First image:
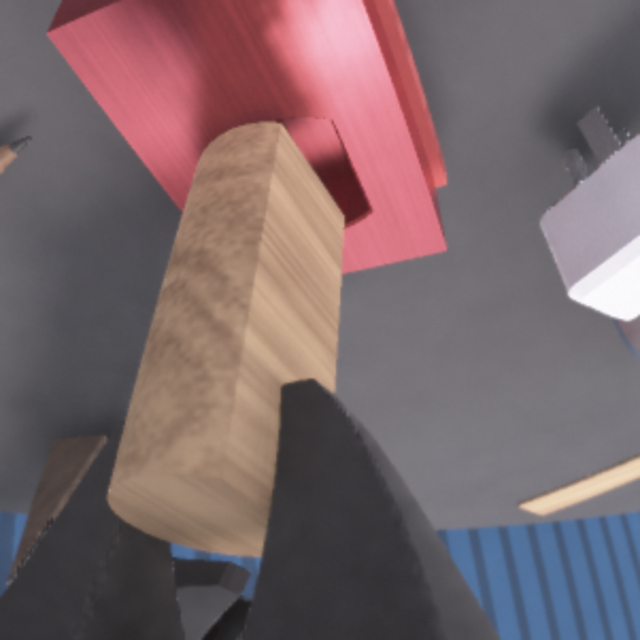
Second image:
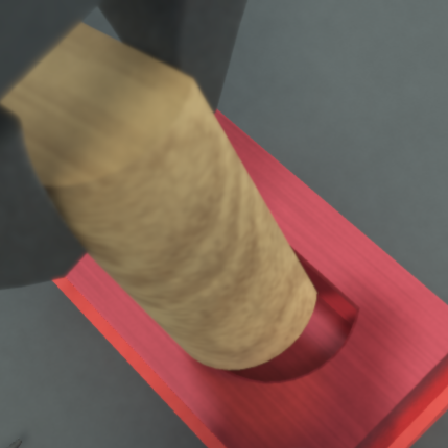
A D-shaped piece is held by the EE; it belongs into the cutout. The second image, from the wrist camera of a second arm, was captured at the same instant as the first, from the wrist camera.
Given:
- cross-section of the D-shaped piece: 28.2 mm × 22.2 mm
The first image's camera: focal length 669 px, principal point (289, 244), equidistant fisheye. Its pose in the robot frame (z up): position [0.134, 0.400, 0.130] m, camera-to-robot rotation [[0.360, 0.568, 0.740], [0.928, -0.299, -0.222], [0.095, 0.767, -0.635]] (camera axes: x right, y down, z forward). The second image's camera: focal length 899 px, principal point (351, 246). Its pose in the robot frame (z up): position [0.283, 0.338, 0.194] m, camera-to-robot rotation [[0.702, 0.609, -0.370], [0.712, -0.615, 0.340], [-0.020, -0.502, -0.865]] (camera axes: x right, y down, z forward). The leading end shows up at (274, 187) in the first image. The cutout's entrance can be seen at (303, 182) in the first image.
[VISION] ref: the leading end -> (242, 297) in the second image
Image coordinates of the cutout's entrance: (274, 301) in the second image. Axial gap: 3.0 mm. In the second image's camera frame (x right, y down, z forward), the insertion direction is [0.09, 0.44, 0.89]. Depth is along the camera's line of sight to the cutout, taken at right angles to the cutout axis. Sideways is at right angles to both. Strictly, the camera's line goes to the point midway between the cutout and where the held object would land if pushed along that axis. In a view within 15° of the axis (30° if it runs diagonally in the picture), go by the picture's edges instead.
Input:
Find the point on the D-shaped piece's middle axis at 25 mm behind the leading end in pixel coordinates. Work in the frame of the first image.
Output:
(256, 297)
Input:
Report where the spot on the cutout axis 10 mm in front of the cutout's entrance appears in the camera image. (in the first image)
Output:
(303, 225)
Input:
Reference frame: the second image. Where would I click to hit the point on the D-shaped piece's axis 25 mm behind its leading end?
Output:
(191, 229)
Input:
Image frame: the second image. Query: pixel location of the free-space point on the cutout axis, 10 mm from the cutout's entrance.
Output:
(265, 279)
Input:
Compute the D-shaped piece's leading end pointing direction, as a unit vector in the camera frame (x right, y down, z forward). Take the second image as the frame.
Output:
[0.22, 0.48, 0.85]
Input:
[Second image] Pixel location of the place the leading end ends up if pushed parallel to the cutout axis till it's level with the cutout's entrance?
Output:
(245, 303)
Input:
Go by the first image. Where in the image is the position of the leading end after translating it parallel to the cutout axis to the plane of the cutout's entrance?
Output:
(274, 174)
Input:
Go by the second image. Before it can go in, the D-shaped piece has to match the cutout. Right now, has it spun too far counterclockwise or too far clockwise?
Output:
counterclockwise
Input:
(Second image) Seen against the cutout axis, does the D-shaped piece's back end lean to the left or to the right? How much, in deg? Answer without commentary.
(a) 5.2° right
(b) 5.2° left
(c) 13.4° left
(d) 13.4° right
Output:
b
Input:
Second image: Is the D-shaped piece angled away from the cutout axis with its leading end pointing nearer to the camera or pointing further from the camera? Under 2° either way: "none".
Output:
nearer
